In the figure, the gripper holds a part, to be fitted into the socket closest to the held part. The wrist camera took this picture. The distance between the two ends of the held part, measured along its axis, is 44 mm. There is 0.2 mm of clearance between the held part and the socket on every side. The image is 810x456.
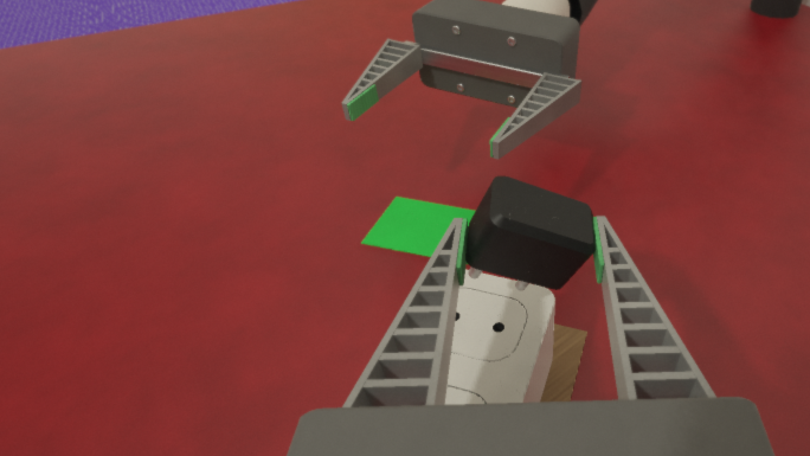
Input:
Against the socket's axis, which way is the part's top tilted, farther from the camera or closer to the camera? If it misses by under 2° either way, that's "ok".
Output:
closer
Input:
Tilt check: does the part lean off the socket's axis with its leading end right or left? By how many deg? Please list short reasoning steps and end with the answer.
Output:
Leading end at (496, 280)
30 mm back along its center line: (529, 235)
If it were straight, that would be at (492, 222)
The difference has a component of 35.8 px right
At about 2.95 px/mm, that's 35.8 / 2.95 = 12.1 mm
Its top leans asin(12.1 / 30) = 24° that way, so its leading end points left
Final answer: left, 24°
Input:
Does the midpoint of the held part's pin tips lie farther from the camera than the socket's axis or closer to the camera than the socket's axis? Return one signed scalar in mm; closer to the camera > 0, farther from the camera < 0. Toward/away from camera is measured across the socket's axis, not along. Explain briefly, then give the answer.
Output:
Leading end at (496, 280), socket at (476, 321)
Gap along the axis ≈ 20.0 mm
Pushed straight in, it lands at (499, 312)
Its miss has a component of 5.8 px farther from the camera
Scale that way ≈ 2.02 px/mm
Offset = 5.8 / 2.02 = 2.9 mm
Final answer: -2.9
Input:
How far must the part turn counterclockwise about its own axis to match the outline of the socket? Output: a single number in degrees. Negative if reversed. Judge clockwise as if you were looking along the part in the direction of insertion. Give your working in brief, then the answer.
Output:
Across its leading end, its midline runs from (467, 273) to (524, 287)
Matched to the socket, that would run from (470, 265) to (523, 295)
So it's rolled about 17° counterclockwise
Final answer: -17
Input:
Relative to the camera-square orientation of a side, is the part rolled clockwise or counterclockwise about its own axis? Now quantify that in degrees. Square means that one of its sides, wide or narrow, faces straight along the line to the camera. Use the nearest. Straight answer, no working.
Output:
counterclockwise, 26°
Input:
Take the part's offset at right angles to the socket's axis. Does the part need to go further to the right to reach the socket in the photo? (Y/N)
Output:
N
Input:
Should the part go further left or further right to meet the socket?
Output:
left
